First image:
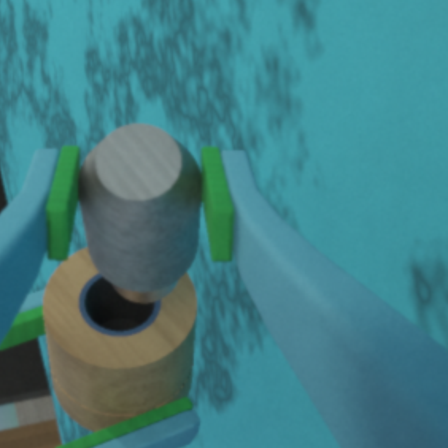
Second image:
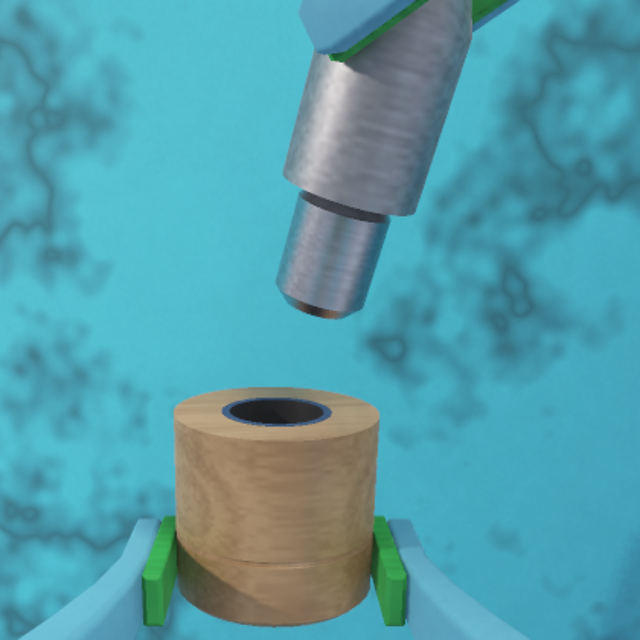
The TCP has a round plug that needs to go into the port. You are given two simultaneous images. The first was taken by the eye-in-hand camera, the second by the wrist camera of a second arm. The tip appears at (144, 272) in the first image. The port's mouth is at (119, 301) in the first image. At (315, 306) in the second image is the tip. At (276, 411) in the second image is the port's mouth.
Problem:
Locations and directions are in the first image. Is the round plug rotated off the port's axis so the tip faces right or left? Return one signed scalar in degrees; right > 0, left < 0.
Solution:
1
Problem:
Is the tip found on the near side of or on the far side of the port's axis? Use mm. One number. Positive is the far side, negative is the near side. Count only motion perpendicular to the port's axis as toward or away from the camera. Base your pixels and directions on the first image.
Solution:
-3.1
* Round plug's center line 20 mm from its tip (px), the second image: (364, 138)
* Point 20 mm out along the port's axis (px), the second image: (279, 245)
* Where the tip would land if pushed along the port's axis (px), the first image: (144, 317)
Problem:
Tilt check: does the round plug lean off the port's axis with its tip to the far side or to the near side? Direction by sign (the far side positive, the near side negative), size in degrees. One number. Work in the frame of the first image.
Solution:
16
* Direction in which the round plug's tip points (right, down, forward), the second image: [-0.26, 0.83, 0.50]
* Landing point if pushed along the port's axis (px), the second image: (312, 407)
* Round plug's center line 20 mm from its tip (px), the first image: (141, 223)
